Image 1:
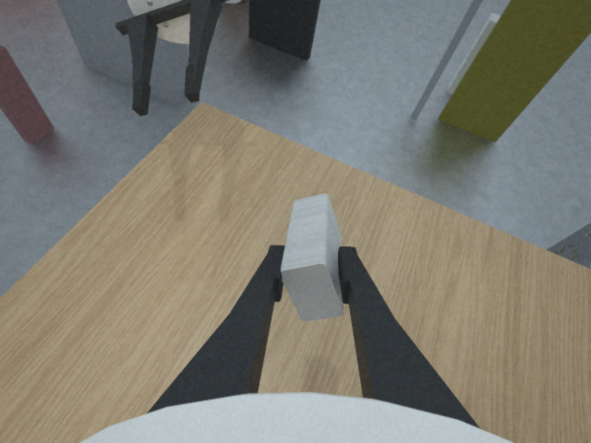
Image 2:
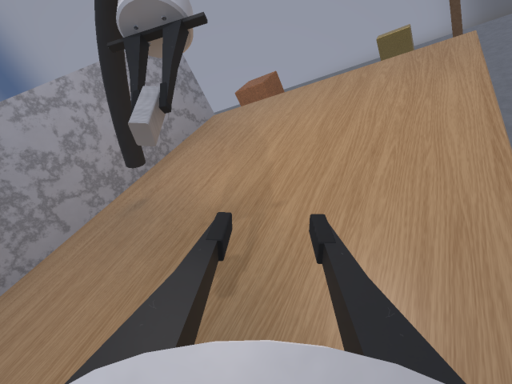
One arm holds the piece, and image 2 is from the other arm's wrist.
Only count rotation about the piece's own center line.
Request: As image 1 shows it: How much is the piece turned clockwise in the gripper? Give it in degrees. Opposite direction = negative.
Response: -18.0

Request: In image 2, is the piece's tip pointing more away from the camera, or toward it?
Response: Toward

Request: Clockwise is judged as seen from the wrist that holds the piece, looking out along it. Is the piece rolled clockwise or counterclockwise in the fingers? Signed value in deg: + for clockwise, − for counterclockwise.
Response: -18.0

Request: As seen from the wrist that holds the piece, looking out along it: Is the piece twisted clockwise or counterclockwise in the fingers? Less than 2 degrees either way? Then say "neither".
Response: Counterclockwise
